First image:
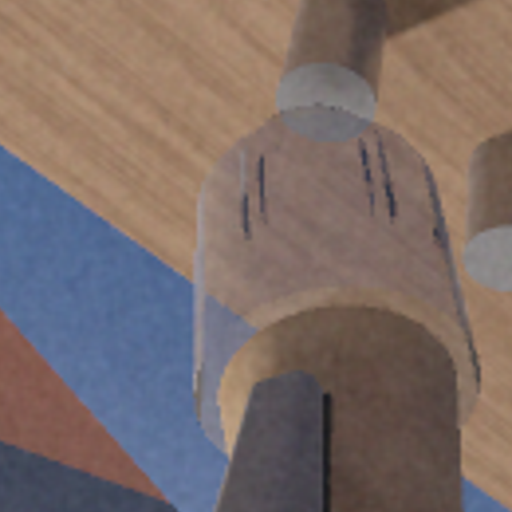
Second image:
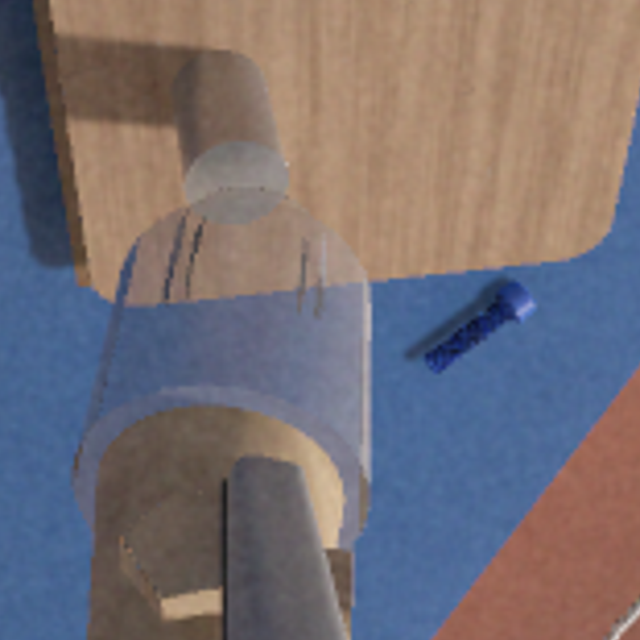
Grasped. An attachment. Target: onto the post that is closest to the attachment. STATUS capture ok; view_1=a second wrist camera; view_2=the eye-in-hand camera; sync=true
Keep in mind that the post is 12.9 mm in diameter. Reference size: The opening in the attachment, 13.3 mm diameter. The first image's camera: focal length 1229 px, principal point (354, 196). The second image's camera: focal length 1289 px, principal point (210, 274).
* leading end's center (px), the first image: (313, 165)
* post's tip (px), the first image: (325, 103)
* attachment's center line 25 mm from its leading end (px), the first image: (328, 304)
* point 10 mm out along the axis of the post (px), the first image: (315, 154)
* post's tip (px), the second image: (236, 183)
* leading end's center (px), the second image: (250, 248)
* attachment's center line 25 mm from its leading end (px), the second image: (231, 399)
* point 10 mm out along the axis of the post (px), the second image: (247, 236)
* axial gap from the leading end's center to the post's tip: 12.0 mm
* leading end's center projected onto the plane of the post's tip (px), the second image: (237, 184)
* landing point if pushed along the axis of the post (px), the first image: (325, 103)

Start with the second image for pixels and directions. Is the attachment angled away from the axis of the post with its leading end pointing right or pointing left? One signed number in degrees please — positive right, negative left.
11

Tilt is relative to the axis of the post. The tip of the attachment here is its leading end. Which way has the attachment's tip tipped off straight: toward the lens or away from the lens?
Away from the lens, by 6°.

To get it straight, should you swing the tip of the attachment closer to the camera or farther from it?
closer

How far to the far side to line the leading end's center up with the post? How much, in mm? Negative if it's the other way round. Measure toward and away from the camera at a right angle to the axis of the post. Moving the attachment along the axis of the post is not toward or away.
0.0
